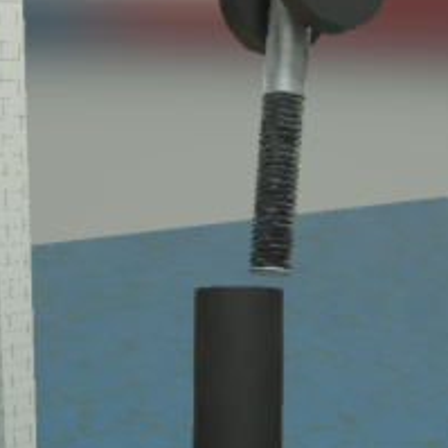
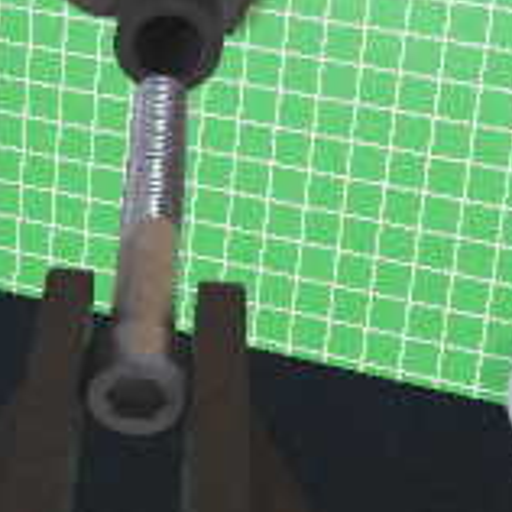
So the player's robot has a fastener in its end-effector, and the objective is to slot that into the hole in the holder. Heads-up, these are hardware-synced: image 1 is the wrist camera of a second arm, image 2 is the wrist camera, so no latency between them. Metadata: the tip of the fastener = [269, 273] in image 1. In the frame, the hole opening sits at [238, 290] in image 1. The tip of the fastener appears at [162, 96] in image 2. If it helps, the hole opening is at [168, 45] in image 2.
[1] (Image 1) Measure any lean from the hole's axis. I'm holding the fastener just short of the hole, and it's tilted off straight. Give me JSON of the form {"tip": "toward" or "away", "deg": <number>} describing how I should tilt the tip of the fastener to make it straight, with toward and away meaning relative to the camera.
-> {"tip": "away", "deg": 3}

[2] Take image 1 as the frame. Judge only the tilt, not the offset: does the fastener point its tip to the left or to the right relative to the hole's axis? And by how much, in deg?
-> Left, 4°

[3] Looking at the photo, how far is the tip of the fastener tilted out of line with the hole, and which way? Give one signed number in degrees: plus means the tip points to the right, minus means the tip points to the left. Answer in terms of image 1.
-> -4°

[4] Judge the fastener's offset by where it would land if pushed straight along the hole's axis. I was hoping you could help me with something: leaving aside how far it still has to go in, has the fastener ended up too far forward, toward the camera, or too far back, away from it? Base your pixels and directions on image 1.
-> back

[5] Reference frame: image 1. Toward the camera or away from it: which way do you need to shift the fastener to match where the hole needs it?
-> Toward
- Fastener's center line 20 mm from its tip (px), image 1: [286, 56]
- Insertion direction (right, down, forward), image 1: [-0.01, 1.00, -0.07]
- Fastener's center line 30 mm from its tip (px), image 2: [136, 396]
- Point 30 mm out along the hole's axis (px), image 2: [147, 291]
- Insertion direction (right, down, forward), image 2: [0.04, -0.46, 0.89]
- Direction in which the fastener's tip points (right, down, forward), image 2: [0.04, -0.54, 0.84]
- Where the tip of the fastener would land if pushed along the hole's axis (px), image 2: [163, 85]
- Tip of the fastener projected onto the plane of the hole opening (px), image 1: [269, 291]
